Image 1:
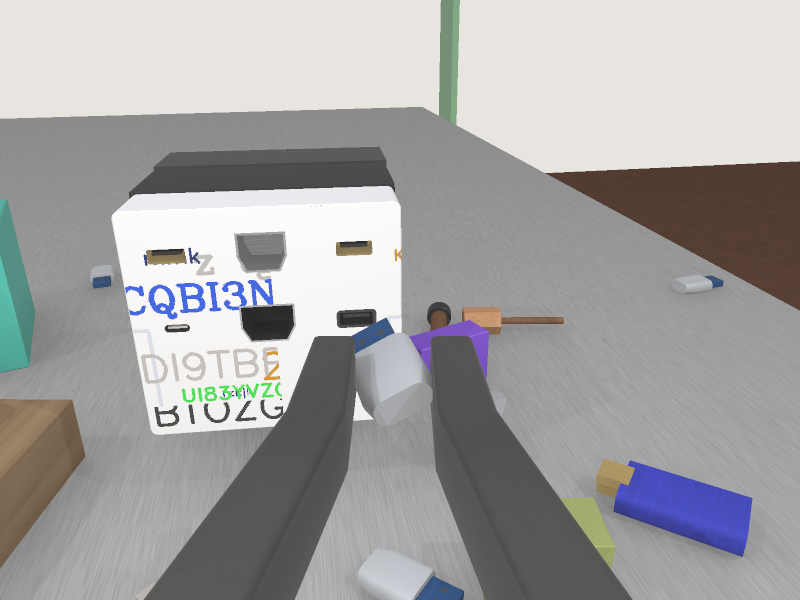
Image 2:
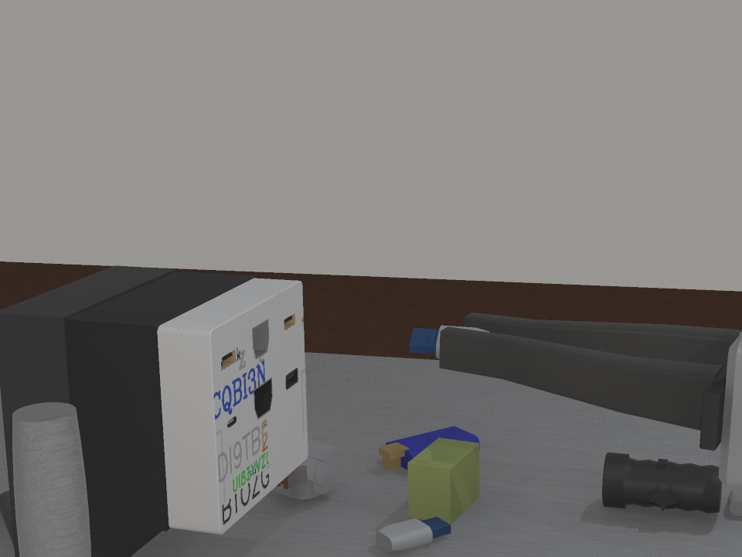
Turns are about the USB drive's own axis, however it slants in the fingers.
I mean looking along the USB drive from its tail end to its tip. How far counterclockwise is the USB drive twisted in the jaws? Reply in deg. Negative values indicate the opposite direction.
24.0
